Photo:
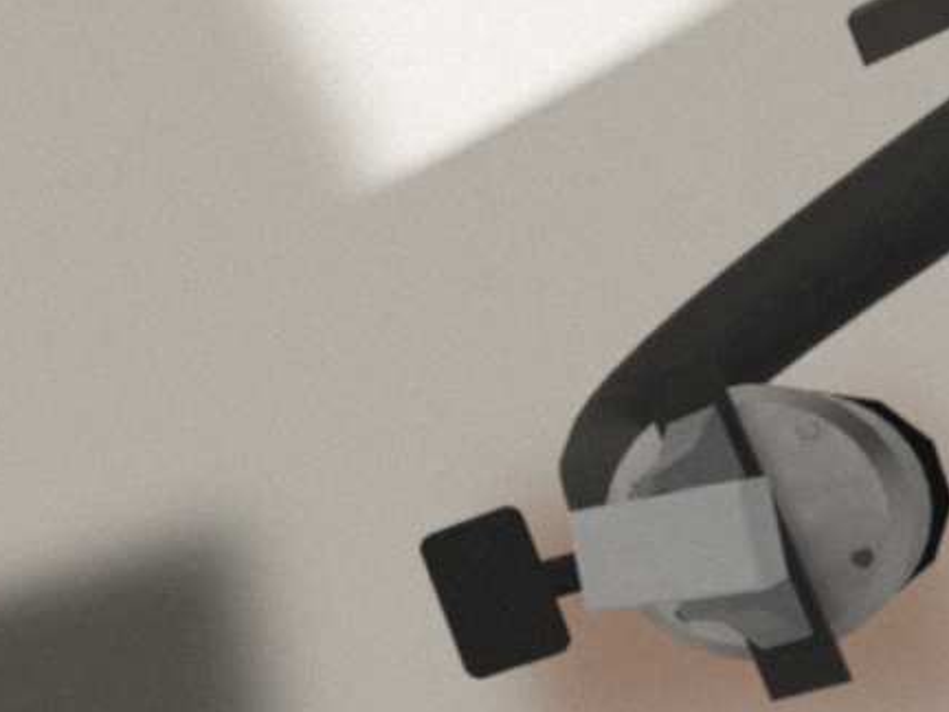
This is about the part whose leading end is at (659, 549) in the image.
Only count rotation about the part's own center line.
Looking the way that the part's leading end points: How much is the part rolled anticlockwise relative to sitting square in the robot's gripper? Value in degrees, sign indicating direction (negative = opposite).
11
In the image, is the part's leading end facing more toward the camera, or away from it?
Toward
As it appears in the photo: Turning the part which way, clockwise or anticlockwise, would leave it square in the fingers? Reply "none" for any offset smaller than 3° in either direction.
Anticlockwise
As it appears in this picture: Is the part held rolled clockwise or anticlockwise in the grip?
Clockwise
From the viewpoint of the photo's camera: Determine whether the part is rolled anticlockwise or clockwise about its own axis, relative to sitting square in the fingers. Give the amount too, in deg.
11° clockwise
